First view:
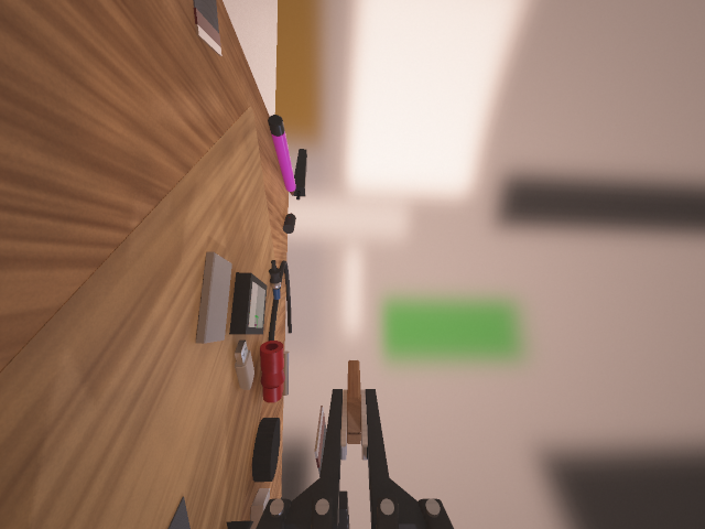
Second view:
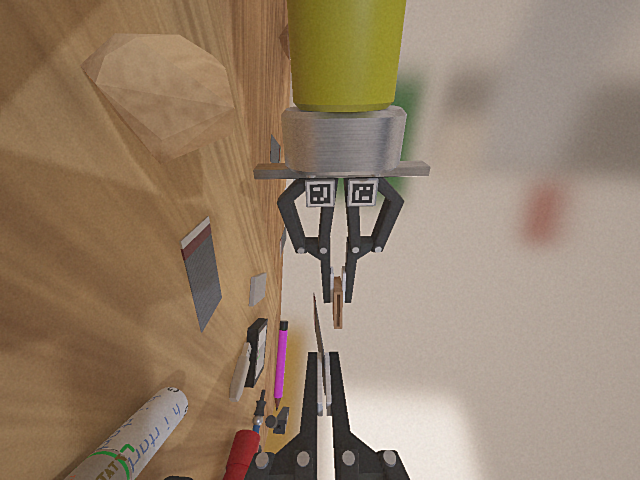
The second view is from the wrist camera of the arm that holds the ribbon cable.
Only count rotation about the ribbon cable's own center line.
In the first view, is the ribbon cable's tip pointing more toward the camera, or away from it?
Toward

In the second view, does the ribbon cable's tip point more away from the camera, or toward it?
Away
